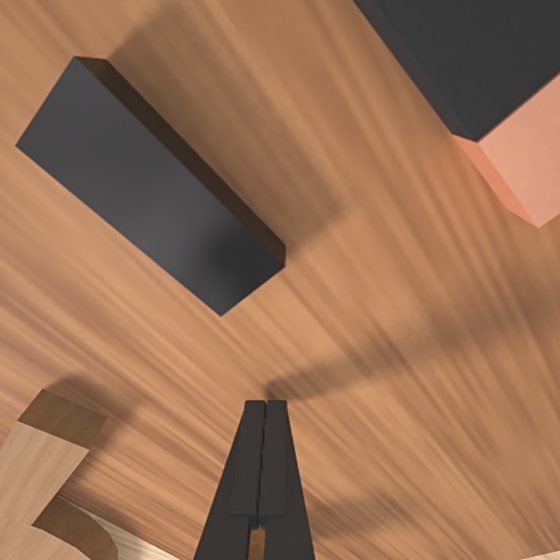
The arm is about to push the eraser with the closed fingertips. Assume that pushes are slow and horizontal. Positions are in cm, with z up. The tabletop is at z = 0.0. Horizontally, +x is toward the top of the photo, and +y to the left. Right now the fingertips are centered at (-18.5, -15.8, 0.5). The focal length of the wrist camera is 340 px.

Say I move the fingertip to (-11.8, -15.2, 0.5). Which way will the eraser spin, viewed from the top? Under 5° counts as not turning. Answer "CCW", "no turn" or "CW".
CCW
